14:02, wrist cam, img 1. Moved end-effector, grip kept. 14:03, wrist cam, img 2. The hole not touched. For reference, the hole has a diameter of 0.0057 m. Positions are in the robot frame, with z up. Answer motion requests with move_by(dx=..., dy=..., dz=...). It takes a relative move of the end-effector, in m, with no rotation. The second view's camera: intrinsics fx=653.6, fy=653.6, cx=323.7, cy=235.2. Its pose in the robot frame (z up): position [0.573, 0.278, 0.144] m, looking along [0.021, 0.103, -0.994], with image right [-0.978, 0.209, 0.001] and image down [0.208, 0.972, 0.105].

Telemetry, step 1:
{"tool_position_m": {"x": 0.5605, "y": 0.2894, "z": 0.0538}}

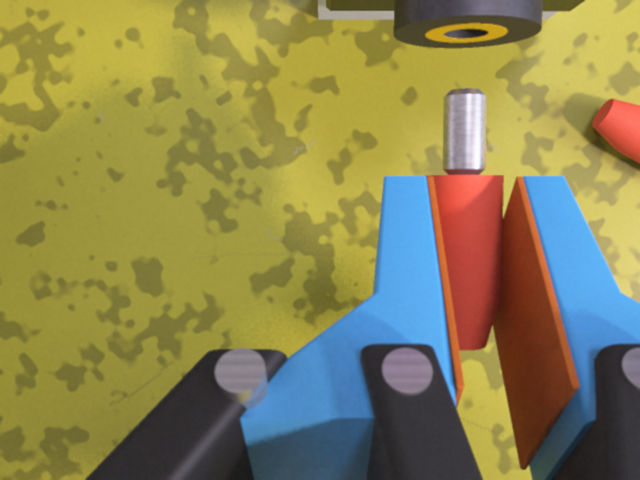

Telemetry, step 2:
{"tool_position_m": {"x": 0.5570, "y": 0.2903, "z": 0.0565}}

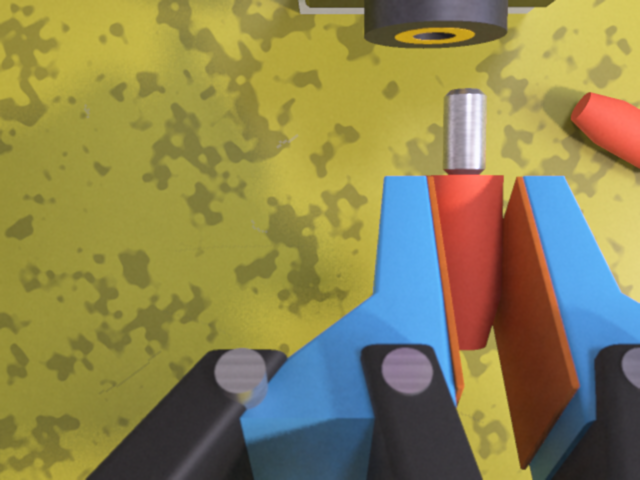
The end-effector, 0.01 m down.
move_by(dx=0.0000, dy=0.0000, dz=-0.0100)
